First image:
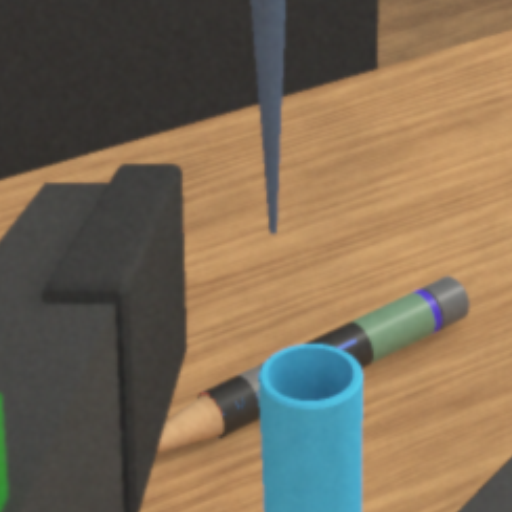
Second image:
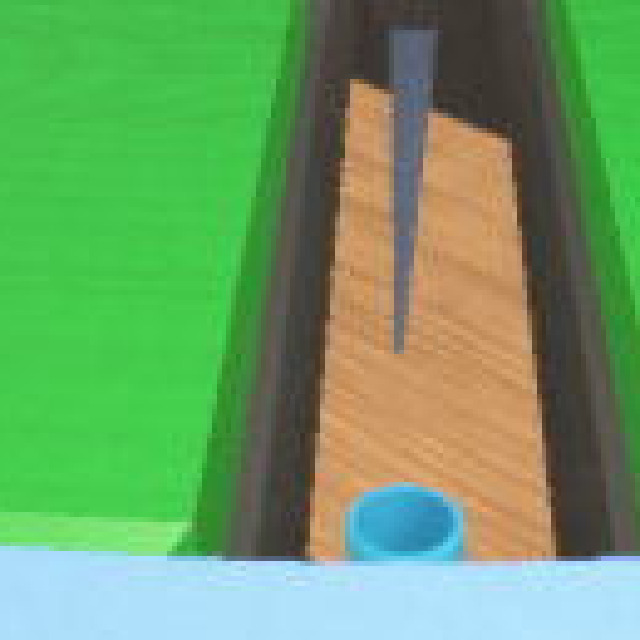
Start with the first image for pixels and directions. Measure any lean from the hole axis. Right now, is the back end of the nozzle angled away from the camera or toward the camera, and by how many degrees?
Away from the camera, 2 degrees
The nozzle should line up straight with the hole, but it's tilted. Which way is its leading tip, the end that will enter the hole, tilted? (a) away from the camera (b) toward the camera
b
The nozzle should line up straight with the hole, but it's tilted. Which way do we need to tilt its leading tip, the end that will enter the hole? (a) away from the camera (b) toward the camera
a
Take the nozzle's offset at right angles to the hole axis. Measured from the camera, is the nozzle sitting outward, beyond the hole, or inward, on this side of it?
Outward
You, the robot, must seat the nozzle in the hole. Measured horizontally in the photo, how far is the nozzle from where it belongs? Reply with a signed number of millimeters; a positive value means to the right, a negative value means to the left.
-4.7 mm
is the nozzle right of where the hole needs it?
no
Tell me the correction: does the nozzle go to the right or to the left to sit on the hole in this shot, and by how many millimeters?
To the right, 4.7 millimeters
